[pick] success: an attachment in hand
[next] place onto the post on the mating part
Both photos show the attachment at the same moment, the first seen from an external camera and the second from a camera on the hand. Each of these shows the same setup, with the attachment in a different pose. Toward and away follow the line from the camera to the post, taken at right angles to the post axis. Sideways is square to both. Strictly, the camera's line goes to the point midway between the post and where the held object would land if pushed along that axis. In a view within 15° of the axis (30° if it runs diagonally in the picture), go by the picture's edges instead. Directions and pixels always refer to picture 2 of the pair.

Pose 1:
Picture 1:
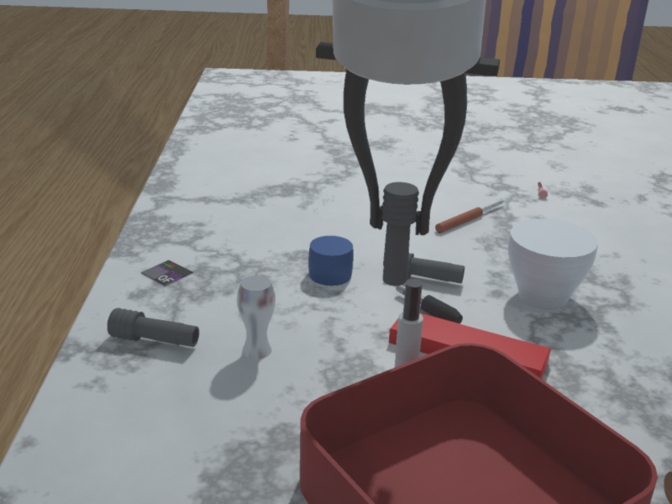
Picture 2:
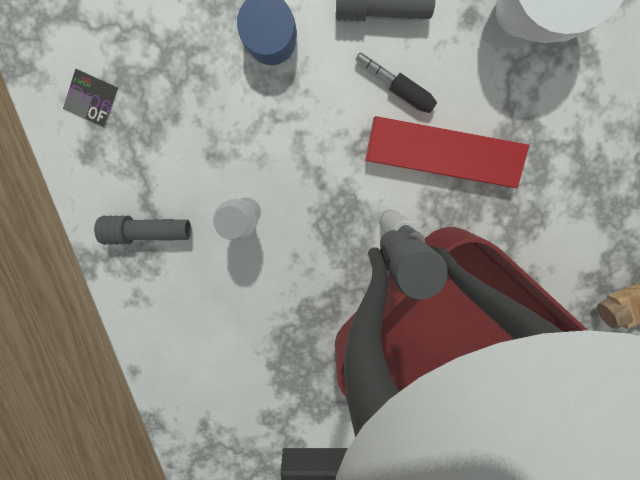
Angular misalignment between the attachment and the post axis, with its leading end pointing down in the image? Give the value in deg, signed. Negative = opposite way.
0
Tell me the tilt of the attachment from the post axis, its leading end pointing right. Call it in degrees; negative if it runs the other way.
0
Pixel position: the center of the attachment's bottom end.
[393, 243]
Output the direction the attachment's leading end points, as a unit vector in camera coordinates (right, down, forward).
[0.00, -0.20, 0.98]

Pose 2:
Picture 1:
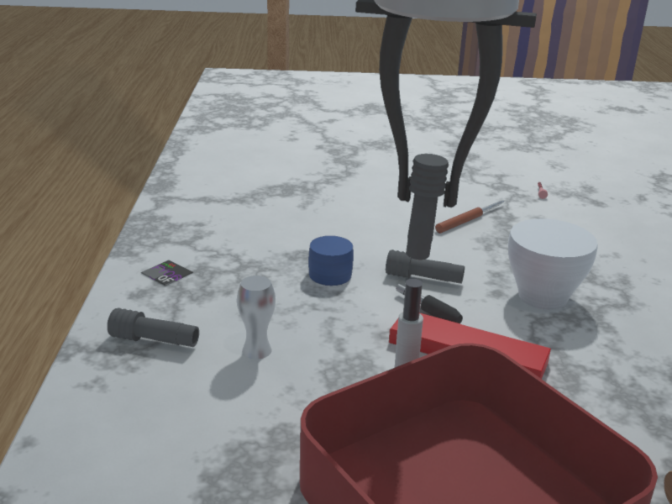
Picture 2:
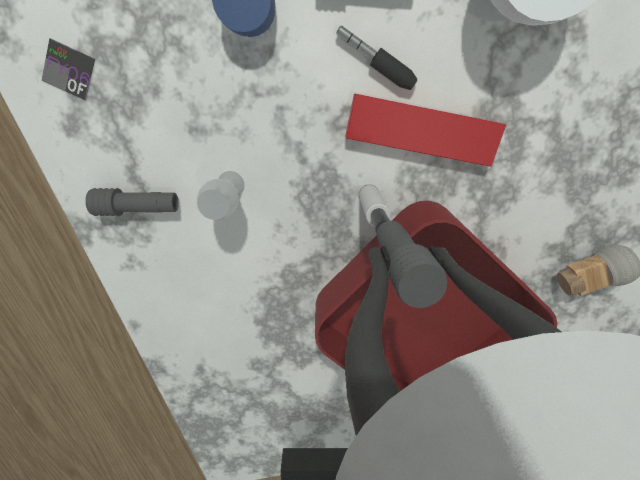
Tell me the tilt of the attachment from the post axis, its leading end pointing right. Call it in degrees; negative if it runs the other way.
-3
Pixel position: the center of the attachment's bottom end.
[389, 233]
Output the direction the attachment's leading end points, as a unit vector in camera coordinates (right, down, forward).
[-0.04, -0.36, 0.93]

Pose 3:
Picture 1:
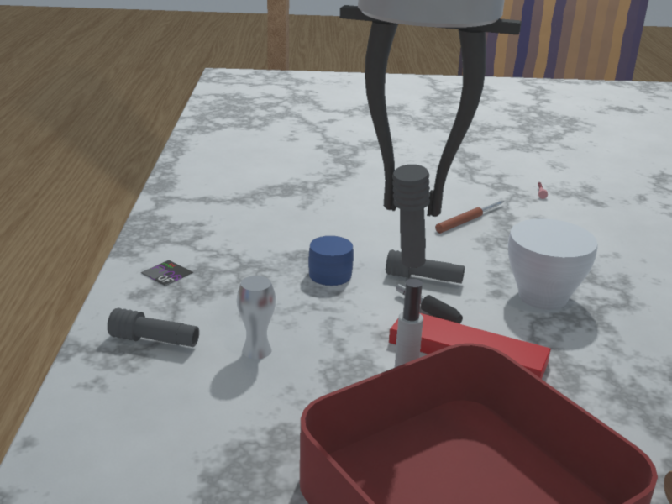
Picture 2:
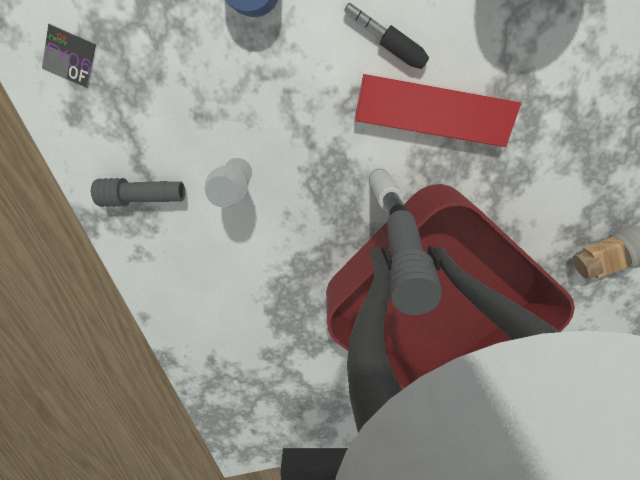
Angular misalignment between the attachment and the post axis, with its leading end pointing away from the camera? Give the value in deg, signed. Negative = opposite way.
-5
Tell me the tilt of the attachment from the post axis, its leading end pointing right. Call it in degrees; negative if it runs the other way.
8
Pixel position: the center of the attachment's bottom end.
[400, 222]
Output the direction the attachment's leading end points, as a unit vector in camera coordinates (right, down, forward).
[0.08, -0.53, 0.85]

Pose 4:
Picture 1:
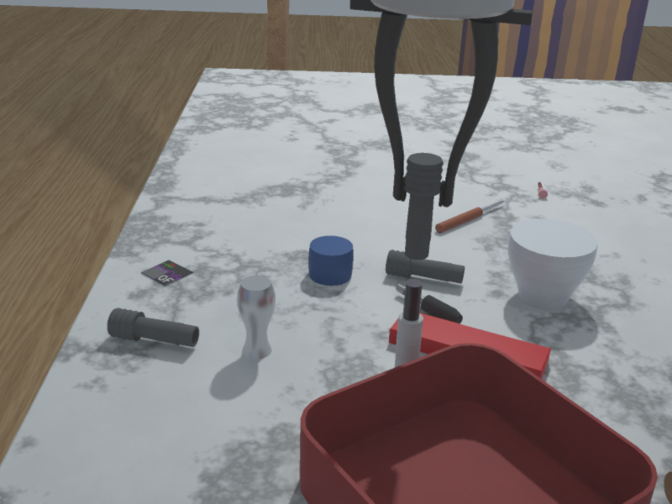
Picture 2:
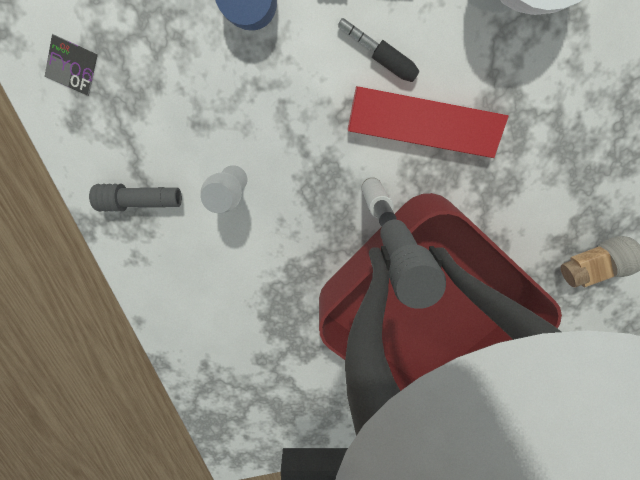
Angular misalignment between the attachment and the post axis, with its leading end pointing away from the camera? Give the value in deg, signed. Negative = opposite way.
0
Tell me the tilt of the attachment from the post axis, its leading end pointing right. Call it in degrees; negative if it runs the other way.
0
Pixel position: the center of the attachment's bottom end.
[393, 232]
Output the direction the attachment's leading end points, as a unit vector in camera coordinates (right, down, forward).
[0.00, -0.37, 0.93]
